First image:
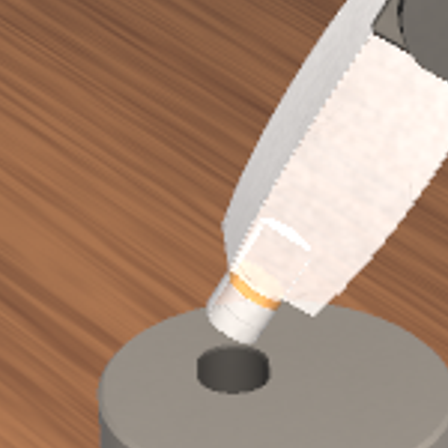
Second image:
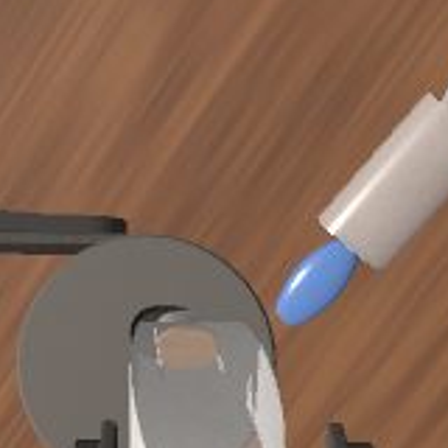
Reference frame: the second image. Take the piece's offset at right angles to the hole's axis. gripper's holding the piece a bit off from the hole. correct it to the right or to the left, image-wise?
to the left
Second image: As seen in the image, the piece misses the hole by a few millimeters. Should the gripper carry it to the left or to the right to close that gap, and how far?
To the left, 2.0 mm
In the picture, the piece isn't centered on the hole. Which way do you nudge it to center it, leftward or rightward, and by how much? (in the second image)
Leftward, 2.0 mm
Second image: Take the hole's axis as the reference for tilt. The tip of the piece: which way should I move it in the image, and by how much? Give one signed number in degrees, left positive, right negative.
-5°
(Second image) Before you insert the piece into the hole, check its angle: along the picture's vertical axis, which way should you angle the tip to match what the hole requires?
Down
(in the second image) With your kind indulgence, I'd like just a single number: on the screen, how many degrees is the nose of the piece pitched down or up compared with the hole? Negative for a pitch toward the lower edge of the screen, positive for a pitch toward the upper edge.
+32°
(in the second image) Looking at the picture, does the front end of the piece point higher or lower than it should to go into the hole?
higher
